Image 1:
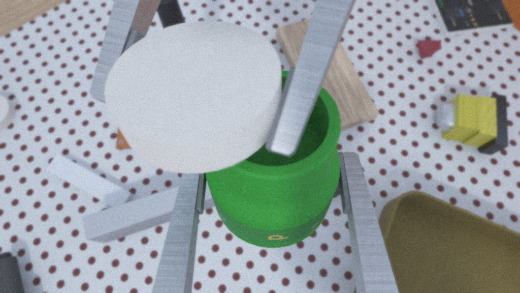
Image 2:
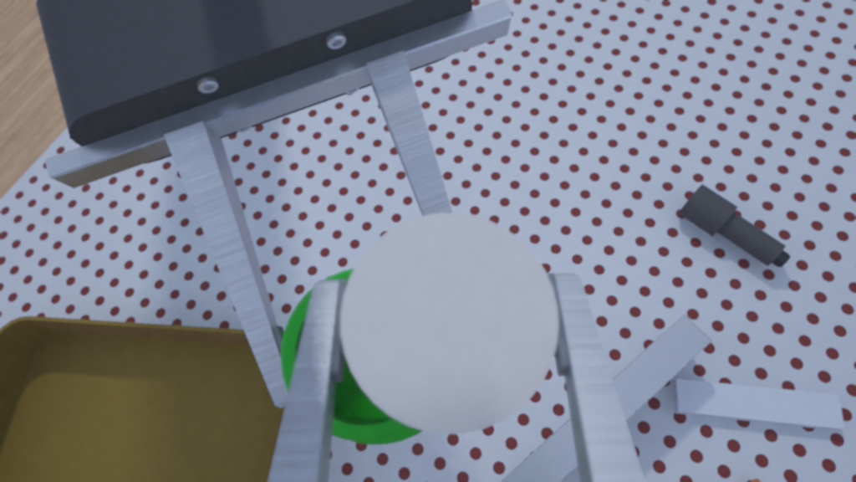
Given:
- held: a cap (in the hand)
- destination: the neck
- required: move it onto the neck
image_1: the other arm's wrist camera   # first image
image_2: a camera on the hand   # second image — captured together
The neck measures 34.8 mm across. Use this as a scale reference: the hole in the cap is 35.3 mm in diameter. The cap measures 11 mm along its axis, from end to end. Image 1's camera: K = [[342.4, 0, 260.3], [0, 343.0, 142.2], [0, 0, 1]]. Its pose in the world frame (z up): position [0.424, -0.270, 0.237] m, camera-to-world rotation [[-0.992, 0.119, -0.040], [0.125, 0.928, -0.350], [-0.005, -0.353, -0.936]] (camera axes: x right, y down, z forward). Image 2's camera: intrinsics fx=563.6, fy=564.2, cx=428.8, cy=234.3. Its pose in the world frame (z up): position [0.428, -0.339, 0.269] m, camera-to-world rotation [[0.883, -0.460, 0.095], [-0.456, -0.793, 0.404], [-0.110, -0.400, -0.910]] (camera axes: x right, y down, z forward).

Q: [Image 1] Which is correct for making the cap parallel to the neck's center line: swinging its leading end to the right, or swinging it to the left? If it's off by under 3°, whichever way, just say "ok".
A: ok
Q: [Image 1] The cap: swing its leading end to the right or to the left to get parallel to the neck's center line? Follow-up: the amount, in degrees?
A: 1.3° left
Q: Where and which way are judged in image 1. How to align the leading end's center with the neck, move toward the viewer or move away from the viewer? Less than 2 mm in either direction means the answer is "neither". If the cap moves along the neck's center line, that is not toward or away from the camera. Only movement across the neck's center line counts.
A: Toward
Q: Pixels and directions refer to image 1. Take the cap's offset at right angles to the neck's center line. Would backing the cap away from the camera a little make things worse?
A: Yes
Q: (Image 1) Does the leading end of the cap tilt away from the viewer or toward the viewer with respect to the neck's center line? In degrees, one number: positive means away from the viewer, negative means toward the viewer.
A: -4.1
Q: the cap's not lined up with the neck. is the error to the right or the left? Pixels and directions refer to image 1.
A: to the left
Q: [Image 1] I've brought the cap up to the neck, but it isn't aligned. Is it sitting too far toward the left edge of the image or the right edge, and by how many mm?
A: The left edge, 17.1 mm
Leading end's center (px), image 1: x=203, y=106
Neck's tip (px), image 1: x=273, y=117
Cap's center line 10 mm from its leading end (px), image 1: x=194, y=76
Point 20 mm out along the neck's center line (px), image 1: x=273, y=58
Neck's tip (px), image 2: x=365, y=351
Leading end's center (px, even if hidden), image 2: x=446, y=321
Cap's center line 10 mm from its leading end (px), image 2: x=449, y=319
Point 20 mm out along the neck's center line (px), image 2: x=349, y=349
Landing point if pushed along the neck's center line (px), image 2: x=446, y=322
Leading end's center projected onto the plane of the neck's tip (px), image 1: x=205, y=116
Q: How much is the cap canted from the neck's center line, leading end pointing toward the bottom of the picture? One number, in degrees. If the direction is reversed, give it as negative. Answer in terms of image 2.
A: -2.9
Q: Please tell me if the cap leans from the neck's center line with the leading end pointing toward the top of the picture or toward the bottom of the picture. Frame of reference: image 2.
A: Up
